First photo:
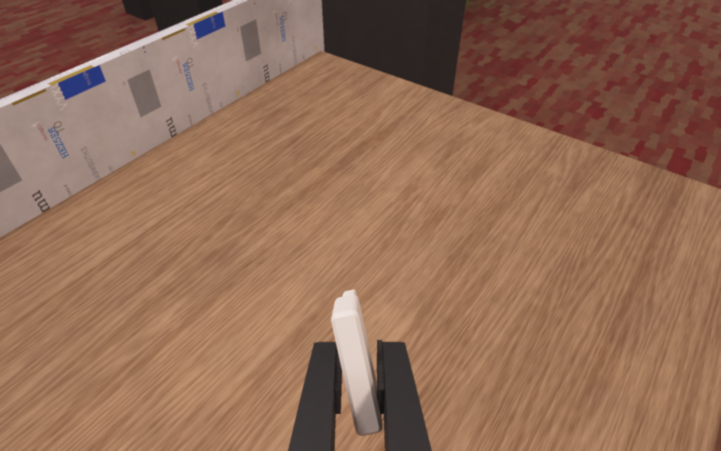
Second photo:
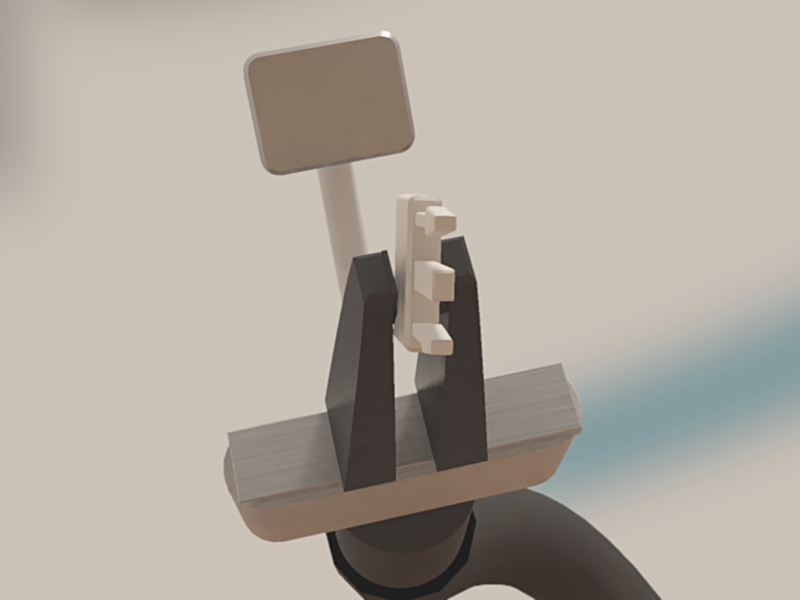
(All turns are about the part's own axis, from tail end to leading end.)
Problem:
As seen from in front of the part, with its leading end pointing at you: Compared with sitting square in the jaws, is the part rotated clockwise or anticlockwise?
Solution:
Clockwise
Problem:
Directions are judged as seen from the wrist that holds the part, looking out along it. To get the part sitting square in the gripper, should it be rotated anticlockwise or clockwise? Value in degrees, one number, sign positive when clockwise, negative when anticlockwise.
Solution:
12
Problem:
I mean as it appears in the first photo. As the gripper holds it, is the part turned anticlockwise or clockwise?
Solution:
Anticlockwise
